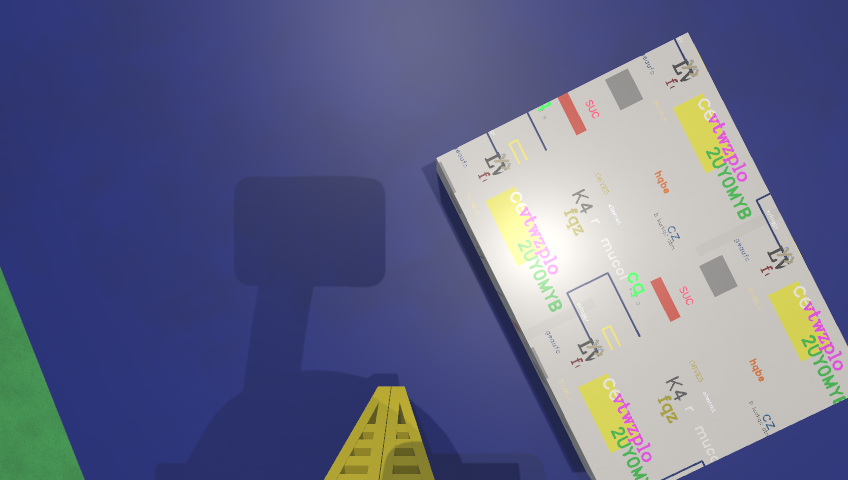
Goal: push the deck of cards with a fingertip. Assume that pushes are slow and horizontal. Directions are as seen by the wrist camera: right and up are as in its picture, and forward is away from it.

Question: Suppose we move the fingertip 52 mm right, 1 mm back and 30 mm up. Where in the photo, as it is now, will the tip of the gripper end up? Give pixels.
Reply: (589, 287)

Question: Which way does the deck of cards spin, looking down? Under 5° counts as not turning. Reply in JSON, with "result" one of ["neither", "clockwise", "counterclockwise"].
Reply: {"result": "neither"}
